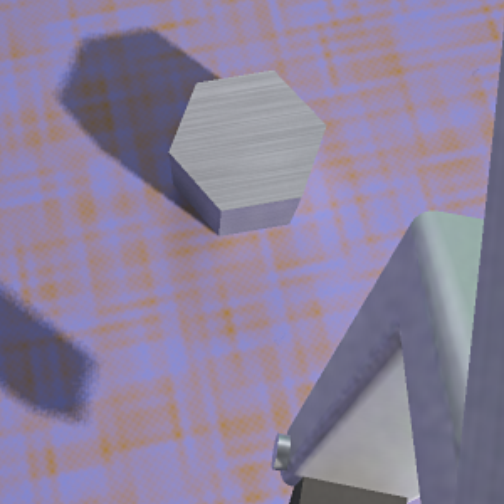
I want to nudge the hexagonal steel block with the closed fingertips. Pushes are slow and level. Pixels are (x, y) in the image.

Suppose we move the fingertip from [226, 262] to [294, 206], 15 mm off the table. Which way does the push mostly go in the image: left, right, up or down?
right

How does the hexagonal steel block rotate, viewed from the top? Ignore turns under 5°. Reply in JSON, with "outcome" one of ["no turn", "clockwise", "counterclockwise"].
{"outcome": "counterclockwise"}
